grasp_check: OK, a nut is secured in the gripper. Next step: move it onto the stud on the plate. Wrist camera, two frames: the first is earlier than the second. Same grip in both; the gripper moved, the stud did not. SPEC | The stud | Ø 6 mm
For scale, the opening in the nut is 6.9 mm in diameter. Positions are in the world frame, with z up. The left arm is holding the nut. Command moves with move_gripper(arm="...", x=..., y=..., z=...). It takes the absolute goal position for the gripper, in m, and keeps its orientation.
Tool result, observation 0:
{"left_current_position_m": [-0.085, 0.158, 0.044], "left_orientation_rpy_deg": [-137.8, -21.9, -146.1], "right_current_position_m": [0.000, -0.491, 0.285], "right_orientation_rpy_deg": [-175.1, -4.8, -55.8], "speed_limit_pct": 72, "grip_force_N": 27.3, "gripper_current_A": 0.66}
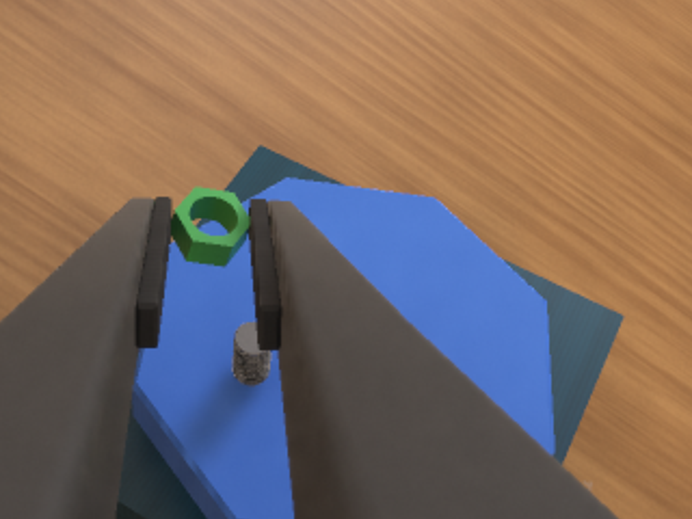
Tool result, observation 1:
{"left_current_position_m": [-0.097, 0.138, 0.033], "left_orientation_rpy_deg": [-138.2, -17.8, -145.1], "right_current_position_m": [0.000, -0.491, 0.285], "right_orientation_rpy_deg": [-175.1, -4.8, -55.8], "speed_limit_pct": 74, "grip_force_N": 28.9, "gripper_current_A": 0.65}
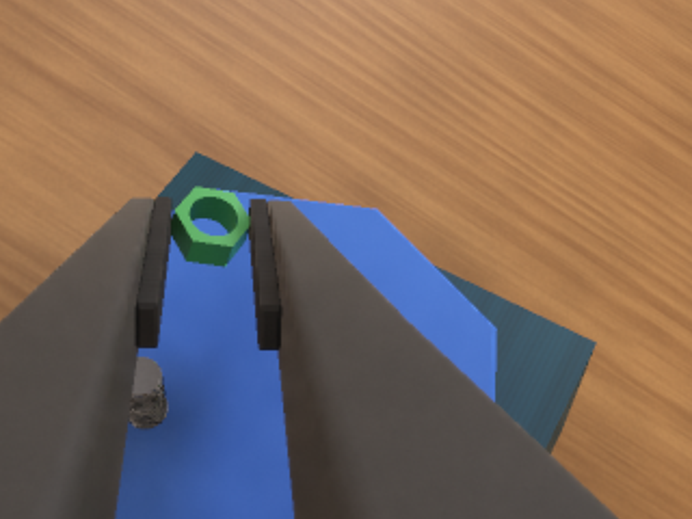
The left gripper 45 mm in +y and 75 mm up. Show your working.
Now at [-0.097, 0.138, 0.033]
Move by [0.000, 0.045, 0.075]
x: -0.097 + 0.000 = -0.097
y: 0.138 + 0.045 = 0.183
z: 0.033 + 0.075 = 0.108
So: move_gripper(arm="left", x=-0.097, y=0.183, z=0.108)
